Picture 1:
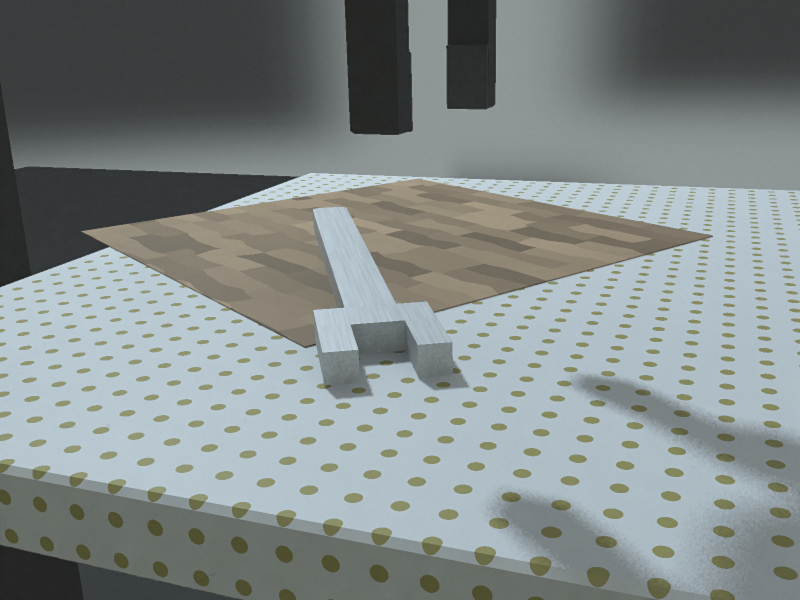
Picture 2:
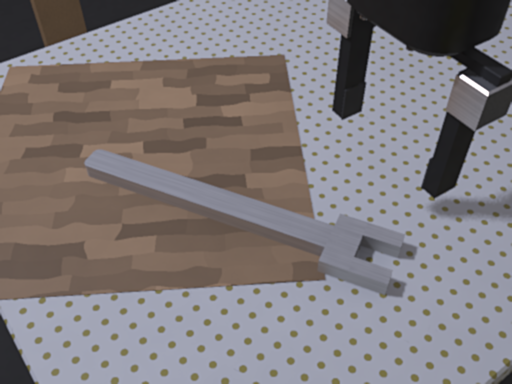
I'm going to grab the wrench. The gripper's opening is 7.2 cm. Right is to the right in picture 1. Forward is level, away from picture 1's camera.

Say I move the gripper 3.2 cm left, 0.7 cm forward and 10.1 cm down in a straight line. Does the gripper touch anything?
Yes
